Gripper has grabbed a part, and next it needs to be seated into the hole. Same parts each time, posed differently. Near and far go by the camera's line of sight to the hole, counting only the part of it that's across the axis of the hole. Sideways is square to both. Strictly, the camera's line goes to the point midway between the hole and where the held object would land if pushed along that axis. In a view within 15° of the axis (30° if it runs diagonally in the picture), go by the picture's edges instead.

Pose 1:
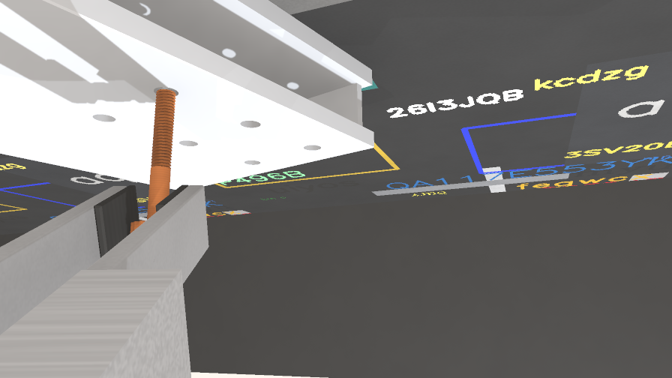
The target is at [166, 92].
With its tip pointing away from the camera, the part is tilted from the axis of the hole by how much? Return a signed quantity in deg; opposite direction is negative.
0
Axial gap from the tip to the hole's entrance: 0.1 mm

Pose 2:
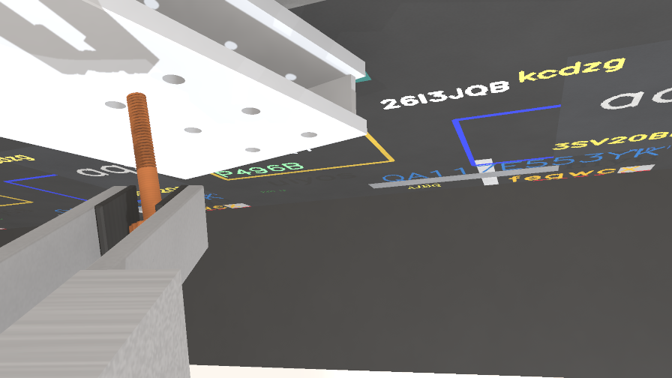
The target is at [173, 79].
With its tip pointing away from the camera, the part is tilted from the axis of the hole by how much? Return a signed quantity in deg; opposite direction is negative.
6
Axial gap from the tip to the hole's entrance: 9.3 mm

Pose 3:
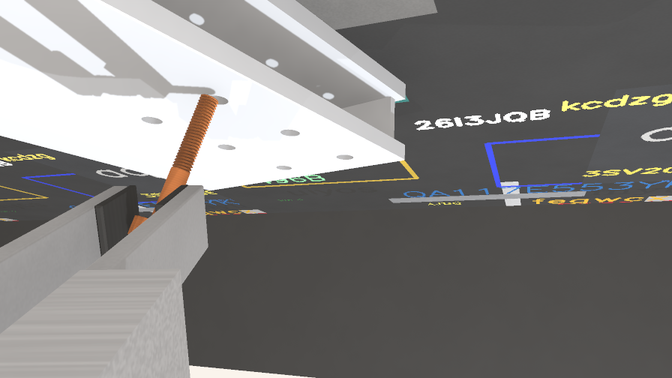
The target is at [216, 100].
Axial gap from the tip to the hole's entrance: 2.0 mm
